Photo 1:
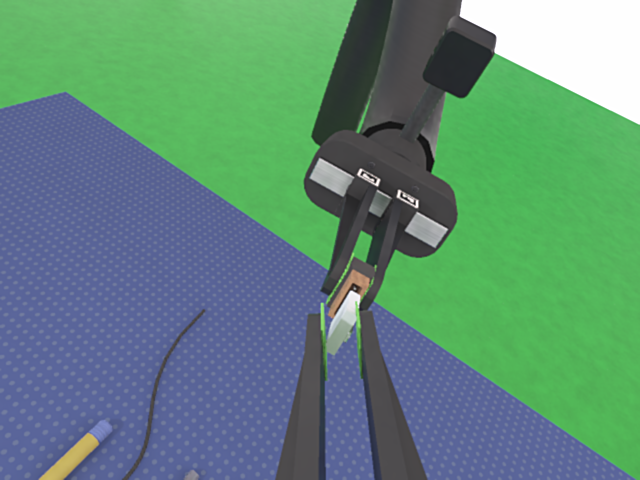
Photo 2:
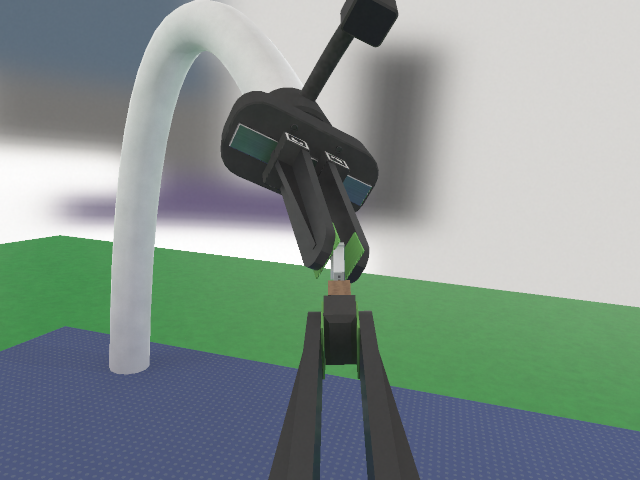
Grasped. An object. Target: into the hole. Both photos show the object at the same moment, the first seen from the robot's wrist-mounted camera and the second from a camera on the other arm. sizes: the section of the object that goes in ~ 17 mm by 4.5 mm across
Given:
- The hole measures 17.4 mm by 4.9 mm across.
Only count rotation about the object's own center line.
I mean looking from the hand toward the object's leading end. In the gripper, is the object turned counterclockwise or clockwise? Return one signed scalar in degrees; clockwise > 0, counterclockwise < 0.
32
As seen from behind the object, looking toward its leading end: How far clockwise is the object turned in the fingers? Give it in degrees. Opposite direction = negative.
32
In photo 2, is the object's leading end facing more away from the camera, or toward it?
toward
